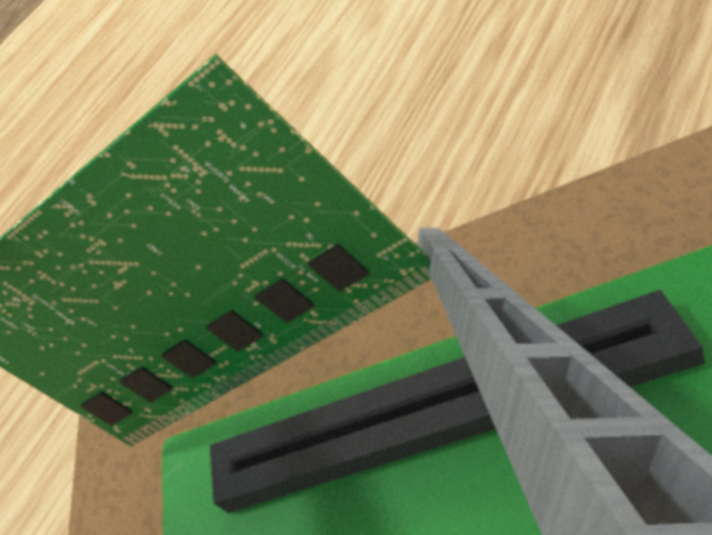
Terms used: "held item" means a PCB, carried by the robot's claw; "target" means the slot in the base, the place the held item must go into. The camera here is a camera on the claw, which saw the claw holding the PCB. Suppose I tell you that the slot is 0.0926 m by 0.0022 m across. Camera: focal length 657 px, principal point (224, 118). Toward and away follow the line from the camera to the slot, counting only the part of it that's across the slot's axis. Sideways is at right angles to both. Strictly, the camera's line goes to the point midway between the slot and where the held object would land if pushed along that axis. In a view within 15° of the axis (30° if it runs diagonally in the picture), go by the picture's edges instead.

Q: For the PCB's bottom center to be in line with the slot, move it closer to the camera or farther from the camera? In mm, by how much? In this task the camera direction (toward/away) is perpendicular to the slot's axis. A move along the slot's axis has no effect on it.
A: closer, 24 mm
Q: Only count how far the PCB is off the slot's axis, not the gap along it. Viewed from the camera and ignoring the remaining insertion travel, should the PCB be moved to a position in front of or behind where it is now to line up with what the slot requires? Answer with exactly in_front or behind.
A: in_front
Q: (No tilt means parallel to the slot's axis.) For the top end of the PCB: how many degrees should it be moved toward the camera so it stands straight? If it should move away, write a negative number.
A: +16°
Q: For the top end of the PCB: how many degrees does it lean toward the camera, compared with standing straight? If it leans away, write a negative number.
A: -16°
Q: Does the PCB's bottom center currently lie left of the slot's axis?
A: yes
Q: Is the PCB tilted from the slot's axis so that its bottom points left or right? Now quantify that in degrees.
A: right, 9°
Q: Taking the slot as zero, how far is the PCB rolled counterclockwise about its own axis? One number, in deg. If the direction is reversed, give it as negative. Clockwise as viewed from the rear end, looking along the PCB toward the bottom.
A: -2
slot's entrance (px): (425, 401)
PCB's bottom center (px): (267, 368)
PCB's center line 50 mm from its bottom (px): (98, 243)
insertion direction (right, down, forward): [0.48, 0.66, 0.58]
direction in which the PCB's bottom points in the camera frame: [0.69, 0.63, 0.35]
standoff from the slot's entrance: 12 mm
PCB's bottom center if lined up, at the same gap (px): (406, 376)
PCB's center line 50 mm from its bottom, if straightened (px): (147, 245)
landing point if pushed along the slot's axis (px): (290, 391)
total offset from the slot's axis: 32 mm
